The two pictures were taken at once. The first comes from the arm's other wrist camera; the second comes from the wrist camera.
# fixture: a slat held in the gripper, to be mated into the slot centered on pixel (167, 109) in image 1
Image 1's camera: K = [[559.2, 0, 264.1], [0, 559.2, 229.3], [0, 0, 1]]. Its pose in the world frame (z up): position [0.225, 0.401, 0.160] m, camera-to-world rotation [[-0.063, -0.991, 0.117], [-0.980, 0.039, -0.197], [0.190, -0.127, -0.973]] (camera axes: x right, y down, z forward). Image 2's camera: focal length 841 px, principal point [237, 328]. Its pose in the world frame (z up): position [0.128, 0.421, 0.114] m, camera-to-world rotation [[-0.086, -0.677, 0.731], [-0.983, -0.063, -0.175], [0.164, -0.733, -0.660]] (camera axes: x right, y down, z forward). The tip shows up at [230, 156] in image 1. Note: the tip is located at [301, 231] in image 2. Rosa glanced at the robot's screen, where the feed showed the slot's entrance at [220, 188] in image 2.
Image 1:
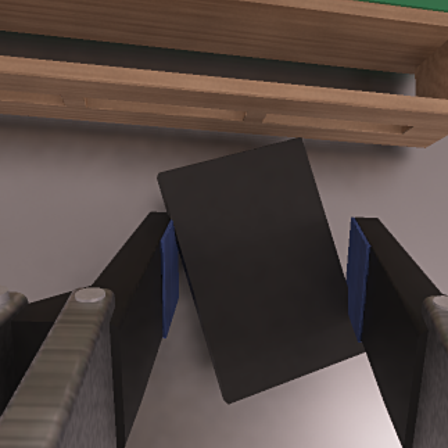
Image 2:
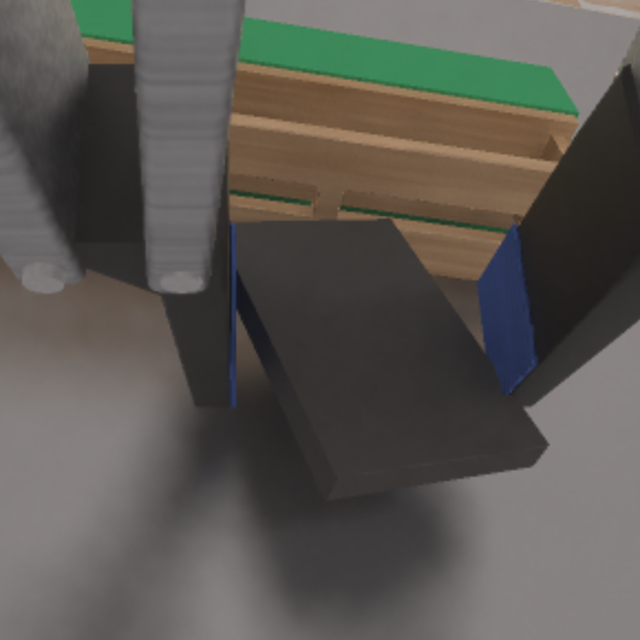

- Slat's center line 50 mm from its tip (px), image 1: [287, 343]
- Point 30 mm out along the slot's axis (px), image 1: [161, 226]
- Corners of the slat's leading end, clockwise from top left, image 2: [213, 221], [390, 218], [380, 240], [207, 245]
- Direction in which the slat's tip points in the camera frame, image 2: [-0.32, -0.70, 0.64]
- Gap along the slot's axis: 0.0109 m
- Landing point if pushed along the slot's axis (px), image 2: [298, 200]
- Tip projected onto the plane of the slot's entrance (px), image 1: [231, 115]
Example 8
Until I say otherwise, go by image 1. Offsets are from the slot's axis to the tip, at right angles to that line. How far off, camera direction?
1.4 mm too far from the camera.
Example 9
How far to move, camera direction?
1.4 mm toward the camera.
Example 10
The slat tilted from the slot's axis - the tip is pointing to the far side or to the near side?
Near side
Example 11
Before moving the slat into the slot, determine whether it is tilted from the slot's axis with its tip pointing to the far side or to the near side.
Near side
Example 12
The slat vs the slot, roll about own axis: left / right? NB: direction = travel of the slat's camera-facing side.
Right
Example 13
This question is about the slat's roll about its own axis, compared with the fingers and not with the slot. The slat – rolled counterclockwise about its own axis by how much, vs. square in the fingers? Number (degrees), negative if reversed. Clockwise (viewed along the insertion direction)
-14
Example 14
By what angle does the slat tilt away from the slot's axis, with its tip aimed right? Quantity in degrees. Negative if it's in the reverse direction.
-19
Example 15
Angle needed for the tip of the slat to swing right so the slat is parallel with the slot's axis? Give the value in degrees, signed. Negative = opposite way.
19
